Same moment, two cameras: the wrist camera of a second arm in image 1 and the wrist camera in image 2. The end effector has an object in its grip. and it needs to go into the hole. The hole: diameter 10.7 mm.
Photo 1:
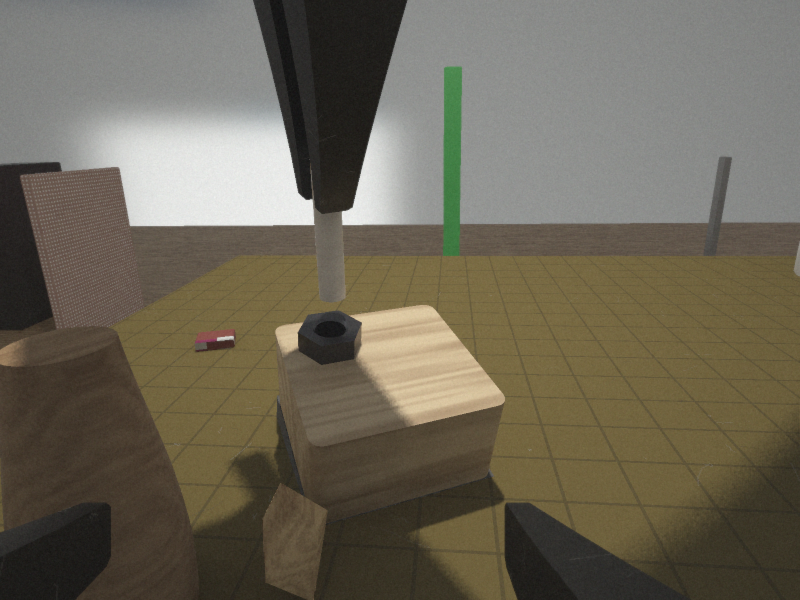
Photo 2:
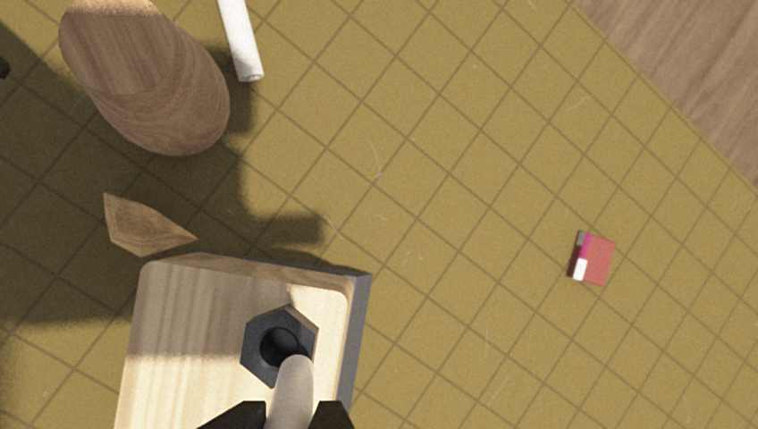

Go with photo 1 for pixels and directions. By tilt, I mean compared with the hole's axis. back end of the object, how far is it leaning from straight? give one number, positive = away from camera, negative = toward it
+6.2°

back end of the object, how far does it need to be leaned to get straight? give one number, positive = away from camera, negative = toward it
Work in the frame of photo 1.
-6.2°

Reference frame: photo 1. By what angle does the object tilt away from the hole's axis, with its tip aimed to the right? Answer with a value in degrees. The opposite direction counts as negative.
3.2

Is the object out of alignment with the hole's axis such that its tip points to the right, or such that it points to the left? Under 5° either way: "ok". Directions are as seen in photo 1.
ok

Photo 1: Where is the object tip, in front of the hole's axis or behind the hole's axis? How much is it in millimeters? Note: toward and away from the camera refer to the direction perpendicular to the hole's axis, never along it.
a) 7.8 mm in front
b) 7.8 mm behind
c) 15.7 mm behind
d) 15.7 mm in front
b

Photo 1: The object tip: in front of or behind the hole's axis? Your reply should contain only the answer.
behind

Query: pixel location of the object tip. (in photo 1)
(332, 296)

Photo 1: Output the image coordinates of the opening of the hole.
(330, 327)

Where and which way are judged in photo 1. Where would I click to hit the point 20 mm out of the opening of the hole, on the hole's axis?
(330, 276)

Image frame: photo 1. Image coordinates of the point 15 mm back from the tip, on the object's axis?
(330, 256)

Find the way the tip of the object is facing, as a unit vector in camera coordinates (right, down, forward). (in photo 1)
[0.00, 0.90, 0.43]

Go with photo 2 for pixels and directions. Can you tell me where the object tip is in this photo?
(297, 372)

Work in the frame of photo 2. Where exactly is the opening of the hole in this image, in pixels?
(277, 349)

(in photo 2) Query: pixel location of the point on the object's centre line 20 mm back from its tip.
(292, 402)

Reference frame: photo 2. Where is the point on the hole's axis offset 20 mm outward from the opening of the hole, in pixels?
(259, 373)

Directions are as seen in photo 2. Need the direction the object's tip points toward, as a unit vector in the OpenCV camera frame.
[-0.12, 0.01, 0.99]

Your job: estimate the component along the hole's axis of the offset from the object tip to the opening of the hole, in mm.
7.7

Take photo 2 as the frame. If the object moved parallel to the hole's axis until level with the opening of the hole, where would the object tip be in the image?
(301, 362)

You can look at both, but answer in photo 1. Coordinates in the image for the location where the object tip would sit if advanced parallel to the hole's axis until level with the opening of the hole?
(332, 315)
